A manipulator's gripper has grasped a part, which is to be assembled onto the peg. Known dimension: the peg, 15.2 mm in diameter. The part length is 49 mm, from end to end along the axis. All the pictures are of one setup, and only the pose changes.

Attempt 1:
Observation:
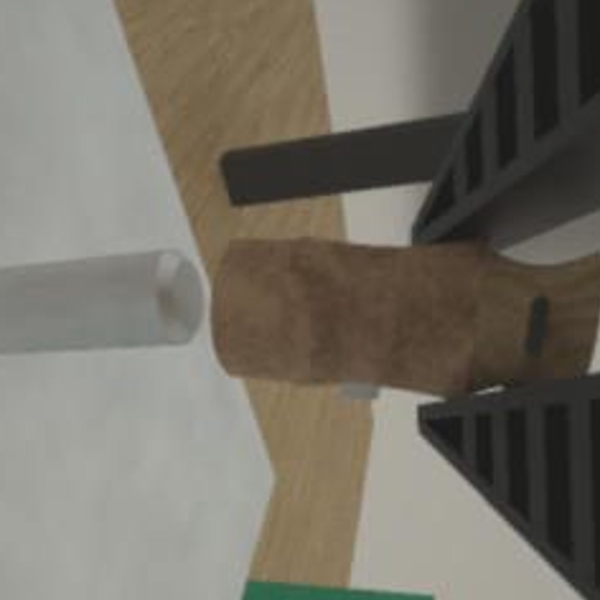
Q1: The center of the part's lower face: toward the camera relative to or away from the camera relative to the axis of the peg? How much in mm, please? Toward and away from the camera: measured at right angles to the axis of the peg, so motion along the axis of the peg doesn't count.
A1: toward, 1 mm
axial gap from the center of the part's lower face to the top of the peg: 8 mm

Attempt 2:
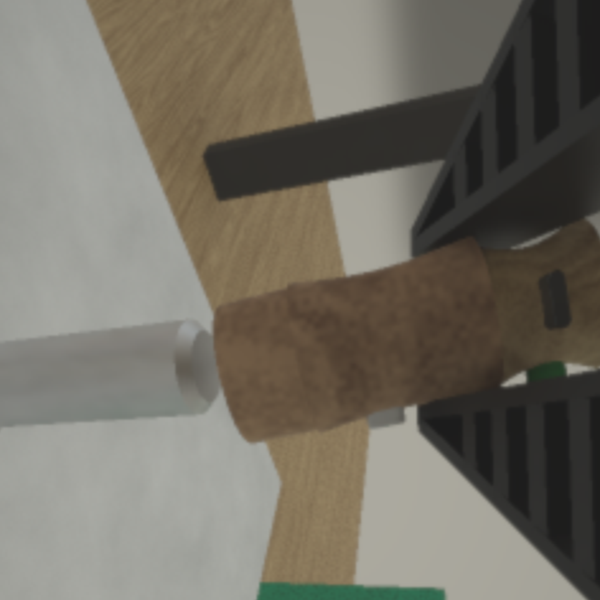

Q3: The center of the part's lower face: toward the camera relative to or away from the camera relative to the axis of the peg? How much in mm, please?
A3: toward, 4 mm
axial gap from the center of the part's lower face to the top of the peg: 6 mm

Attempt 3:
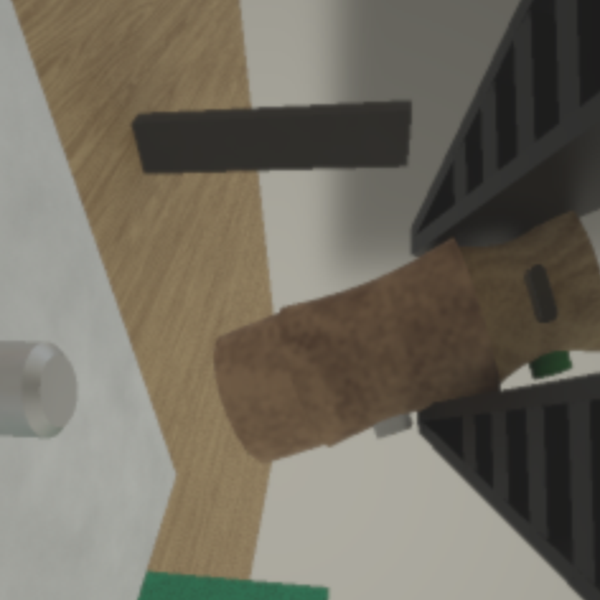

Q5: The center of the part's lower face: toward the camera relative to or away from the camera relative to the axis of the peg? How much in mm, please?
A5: away, 4 mm
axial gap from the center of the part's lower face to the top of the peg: 29 mm

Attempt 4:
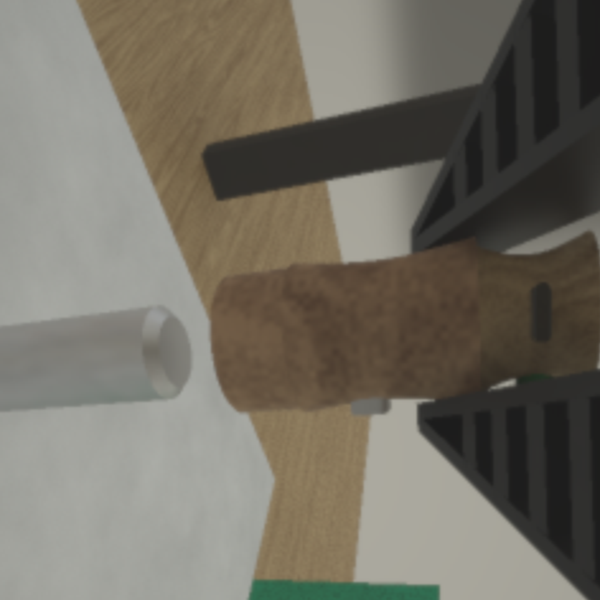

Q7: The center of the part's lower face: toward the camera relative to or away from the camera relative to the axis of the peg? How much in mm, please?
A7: 0 mm
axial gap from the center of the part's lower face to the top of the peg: 11 mm
